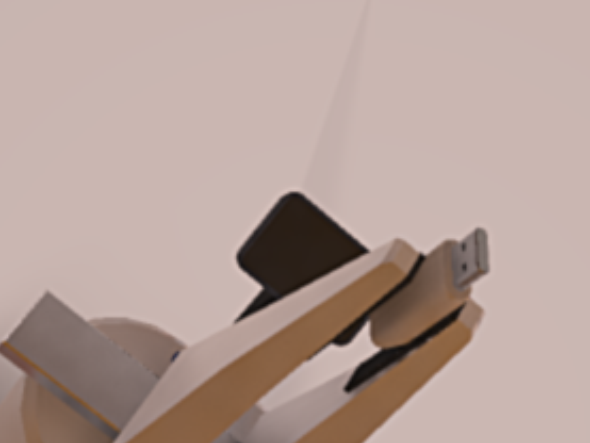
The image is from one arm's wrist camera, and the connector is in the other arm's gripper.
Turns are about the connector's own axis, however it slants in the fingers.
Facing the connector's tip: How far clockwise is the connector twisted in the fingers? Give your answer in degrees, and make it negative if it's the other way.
-30

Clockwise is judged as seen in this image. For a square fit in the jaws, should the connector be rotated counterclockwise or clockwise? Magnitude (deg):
Clockwise, 30°

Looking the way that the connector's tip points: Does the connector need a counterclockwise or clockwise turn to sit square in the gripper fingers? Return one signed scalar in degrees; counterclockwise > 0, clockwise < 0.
30

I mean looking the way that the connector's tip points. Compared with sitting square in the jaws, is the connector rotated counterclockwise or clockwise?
Clockwise
